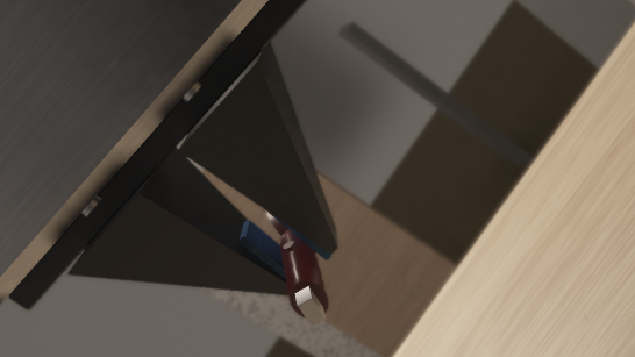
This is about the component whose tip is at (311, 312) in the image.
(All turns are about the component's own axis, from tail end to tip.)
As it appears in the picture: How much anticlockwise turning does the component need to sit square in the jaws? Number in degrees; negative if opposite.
18
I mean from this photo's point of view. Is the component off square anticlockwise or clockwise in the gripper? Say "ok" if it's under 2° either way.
Clockwise
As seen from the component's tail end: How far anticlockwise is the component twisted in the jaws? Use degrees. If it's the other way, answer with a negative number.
18
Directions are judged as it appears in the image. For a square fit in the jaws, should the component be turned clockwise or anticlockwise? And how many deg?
18° anticlockwise
